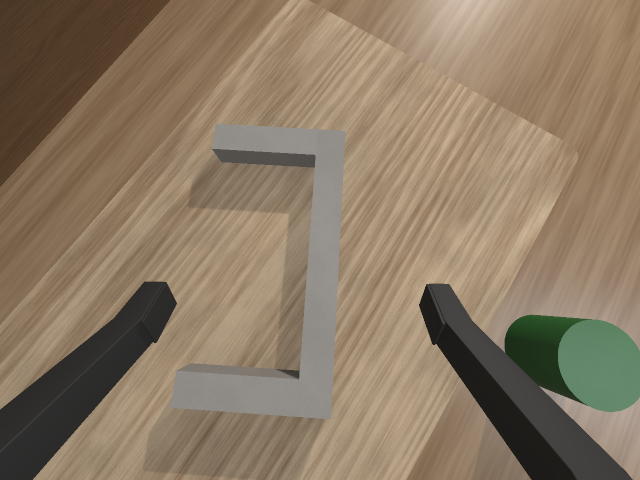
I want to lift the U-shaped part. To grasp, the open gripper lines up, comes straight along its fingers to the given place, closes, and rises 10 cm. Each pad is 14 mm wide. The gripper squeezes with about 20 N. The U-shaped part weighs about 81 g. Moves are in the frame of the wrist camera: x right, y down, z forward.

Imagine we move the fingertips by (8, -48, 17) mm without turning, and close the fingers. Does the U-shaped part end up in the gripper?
No.

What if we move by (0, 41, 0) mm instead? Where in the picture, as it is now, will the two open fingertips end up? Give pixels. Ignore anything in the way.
(172, 386) and (422, 388)

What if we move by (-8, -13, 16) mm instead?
(174, 260) and (394, 262)

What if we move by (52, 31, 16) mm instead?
(294, 348) and (514, 350)
